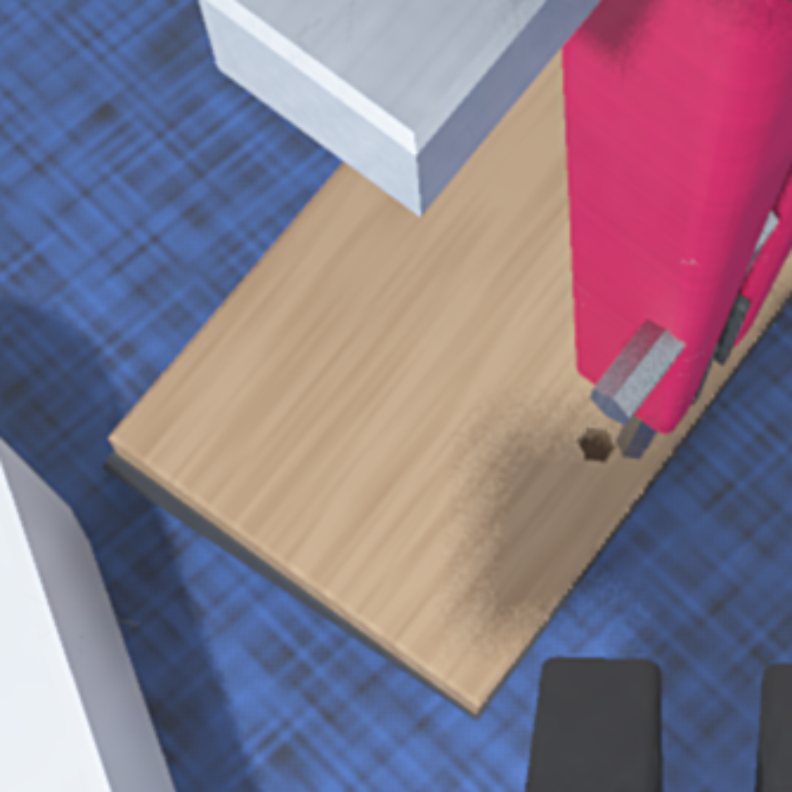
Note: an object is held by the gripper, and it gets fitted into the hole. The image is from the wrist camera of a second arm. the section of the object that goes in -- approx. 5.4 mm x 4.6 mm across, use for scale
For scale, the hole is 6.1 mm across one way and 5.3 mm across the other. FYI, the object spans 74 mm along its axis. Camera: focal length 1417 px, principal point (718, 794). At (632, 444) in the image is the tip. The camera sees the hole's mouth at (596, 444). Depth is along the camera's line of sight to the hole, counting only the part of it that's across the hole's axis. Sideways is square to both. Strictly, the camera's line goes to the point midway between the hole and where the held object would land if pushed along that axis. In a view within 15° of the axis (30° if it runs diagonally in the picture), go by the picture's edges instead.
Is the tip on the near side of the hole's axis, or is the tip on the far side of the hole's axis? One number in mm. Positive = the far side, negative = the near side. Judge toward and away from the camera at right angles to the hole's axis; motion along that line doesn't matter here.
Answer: -1.0

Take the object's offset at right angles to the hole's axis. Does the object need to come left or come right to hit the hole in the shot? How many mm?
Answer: Left, 5.0 mm
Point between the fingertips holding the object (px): (664, 348)
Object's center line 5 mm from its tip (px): (637, 433)
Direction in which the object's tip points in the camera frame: [-0.23, 0.08, 0.97]
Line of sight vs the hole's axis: 20°
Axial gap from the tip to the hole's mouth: 9.9 mm
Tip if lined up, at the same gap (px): (605, 423)
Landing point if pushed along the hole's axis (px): (621, 463)
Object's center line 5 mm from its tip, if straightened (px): (637, 433)
